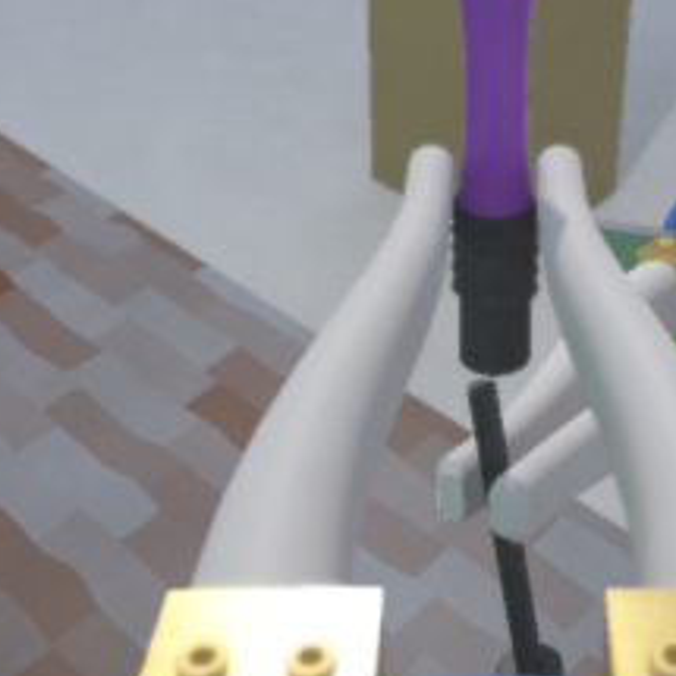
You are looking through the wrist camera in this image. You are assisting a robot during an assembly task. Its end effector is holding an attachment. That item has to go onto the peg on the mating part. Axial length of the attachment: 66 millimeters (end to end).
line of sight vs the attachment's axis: 57°
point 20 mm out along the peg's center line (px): (463, 282)
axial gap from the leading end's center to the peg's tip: 5.1 mm
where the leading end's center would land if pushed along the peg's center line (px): (499, 383)
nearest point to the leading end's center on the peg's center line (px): (476, 360)
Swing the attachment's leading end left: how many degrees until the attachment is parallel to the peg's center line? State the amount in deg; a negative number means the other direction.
-8
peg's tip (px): (481, 387)
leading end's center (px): (494, 357)
